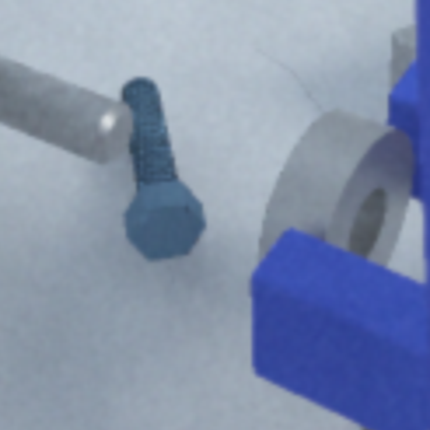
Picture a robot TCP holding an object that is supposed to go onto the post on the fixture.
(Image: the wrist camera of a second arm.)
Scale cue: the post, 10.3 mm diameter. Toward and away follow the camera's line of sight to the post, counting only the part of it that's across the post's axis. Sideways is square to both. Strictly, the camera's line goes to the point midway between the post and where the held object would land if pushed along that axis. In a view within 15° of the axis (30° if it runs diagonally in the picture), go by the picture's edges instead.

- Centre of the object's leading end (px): (309, 203)
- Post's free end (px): (118, 136)
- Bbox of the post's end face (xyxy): [104, 113, 132, 160]
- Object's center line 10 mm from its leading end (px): (366, 226)
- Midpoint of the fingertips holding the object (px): (338, 205)
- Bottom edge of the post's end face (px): (109, 160)
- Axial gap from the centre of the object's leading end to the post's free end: 33 mm
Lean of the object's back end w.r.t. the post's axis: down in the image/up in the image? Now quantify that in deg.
Down, 1 deg
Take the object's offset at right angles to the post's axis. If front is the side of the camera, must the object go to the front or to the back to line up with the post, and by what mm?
To the front, 4 mm.
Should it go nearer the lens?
Yes
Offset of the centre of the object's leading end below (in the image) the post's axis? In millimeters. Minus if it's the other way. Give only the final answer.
-1
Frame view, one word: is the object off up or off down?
up
